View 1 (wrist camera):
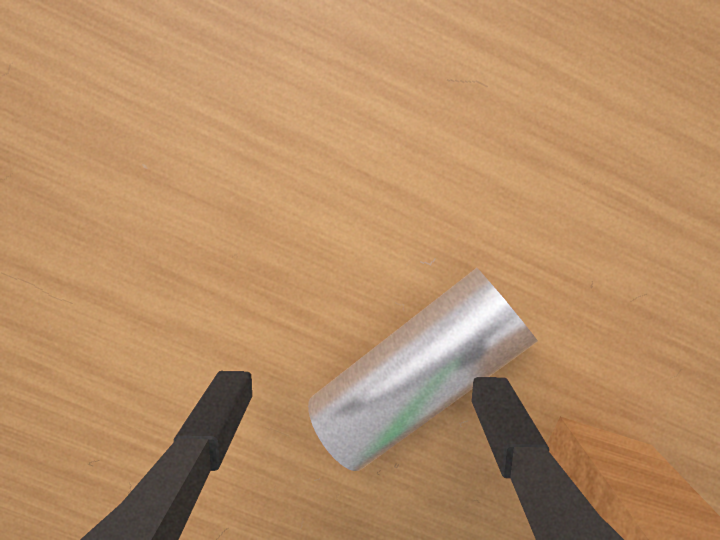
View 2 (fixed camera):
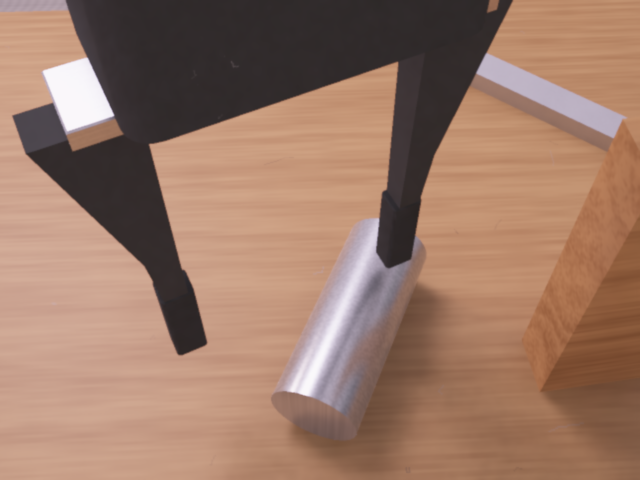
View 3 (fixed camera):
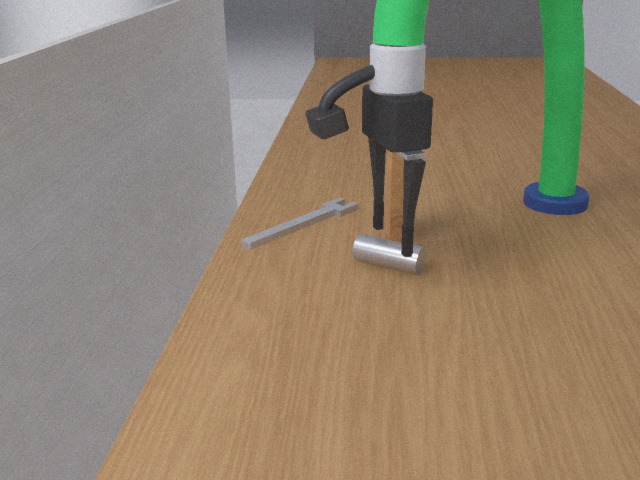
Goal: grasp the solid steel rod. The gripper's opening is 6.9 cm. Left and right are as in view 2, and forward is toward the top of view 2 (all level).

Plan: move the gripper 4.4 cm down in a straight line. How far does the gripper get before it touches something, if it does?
About 1.0 cm
